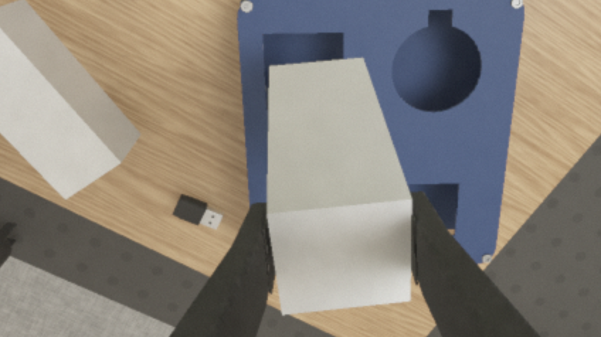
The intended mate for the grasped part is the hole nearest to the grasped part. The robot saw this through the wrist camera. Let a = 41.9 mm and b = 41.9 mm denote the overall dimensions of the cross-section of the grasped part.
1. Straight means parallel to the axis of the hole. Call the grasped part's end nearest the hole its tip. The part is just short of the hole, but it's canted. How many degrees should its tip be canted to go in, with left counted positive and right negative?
-2°
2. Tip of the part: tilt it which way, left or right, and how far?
2° to the right
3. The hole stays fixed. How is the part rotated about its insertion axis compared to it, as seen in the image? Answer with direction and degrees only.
counterclockwise 4 degrees
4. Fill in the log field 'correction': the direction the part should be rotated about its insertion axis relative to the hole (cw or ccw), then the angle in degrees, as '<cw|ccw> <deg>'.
cw 4
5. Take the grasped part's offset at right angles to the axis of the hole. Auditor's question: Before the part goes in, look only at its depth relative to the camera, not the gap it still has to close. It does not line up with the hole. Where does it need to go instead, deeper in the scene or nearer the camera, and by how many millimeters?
Nearer the camera, 2.4 mm
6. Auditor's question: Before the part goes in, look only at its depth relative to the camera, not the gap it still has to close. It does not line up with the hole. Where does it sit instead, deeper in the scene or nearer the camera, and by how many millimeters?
Deeper in the scene, 2.4 mm
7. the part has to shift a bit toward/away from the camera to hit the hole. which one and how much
toward, 2.4 mm
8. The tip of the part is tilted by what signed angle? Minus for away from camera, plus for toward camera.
+9°
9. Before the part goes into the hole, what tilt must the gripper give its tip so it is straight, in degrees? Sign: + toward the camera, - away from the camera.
-9°
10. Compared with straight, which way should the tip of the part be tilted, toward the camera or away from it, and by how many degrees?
Away from the camera, 9°
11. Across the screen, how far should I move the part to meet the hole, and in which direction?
7.1 mm to the left
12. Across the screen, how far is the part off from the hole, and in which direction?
7.1 mm to the right
